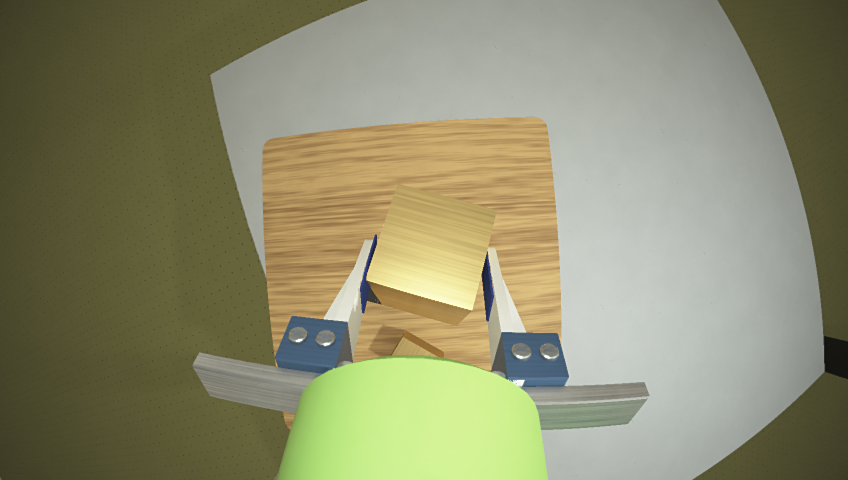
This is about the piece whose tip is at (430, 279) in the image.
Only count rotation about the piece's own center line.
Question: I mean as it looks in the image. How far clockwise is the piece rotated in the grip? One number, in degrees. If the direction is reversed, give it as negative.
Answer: 12

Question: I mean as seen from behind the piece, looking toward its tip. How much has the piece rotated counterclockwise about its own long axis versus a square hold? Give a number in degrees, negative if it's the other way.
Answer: -12

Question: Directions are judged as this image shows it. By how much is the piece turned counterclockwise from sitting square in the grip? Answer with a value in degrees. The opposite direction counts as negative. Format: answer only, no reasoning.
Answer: -12
